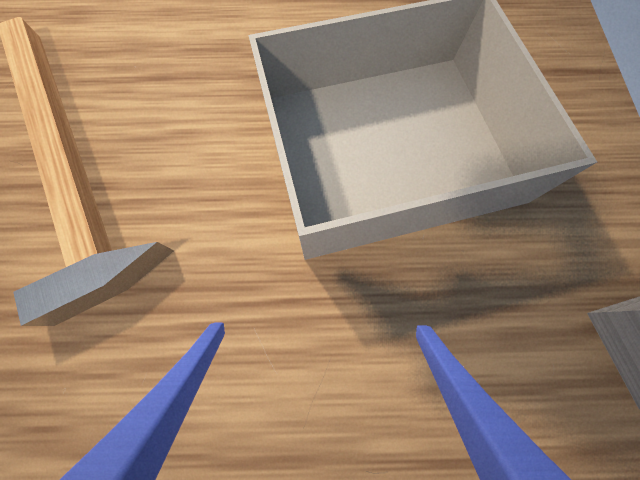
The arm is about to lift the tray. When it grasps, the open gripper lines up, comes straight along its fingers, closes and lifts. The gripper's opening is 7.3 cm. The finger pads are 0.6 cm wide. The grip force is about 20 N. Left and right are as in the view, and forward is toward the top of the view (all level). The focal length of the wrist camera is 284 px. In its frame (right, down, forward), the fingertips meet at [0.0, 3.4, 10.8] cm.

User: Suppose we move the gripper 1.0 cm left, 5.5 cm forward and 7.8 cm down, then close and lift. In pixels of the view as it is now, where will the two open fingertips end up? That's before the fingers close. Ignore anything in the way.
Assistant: [254, 244] and [358, 246]

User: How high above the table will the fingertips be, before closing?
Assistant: 0.9 cm

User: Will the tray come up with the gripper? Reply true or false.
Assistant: false

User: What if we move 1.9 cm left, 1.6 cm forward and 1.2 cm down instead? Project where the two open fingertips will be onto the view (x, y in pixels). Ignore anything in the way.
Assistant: [193, 290] and [359, 292]

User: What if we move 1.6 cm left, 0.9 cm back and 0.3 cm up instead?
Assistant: [174, 353] and [376, 356]
